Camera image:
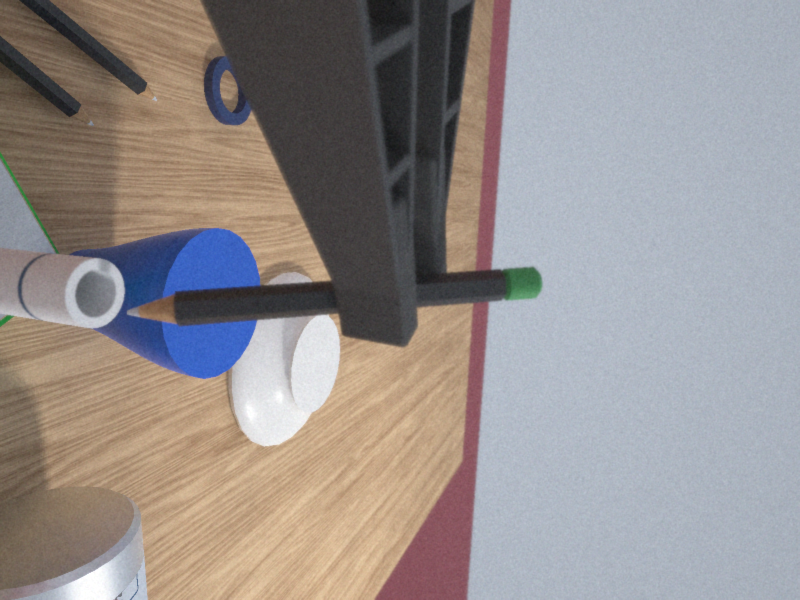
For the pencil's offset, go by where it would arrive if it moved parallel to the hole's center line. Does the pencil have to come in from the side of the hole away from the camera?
Yes
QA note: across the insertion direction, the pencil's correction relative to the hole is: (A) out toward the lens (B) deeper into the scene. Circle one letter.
A
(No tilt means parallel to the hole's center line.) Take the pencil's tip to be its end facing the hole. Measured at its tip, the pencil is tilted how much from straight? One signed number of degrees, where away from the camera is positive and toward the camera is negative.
-30.1°
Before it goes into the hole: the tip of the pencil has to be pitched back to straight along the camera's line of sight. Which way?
Away from the lens
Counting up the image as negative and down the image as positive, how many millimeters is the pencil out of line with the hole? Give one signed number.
+2.8 mm
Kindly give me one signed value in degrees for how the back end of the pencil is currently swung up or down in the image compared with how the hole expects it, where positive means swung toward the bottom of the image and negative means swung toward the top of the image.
-13.0°
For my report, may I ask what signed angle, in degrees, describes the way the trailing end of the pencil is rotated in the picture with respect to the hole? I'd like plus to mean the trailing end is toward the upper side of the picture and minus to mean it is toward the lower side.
+13.0°
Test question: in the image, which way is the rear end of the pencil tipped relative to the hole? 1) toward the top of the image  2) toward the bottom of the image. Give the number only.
1
